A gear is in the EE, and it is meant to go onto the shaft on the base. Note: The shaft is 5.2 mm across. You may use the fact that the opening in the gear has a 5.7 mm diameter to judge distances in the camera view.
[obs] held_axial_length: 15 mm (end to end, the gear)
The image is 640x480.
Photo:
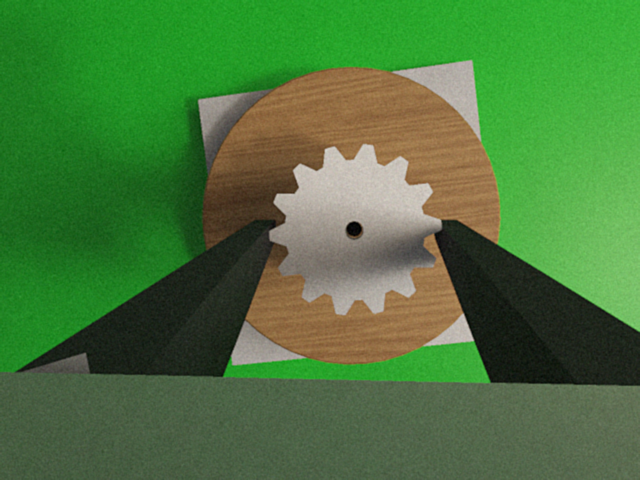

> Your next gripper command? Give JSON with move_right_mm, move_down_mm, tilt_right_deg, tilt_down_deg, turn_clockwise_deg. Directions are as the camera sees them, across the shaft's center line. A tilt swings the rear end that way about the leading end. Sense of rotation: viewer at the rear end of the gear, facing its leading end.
{"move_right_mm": 0.0, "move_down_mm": 0.0, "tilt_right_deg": 0, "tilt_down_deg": 0, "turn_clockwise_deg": 0}
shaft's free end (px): (354, 229)
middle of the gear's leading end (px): (354, 229)
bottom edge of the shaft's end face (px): (354, 236)
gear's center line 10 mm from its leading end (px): (354, 230)
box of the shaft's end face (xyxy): [346, 221, 362, 236]
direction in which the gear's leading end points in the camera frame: [0.07, -0.04, 1.00]
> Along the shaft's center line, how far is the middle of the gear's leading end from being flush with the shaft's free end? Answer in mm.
Can't tell exactly when looking along the axis: about 0 to 5 mm. A side view would help.
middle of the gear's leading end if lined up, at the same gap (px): (354, 229)
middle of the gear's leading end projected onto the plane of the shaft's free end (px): (354, 229)
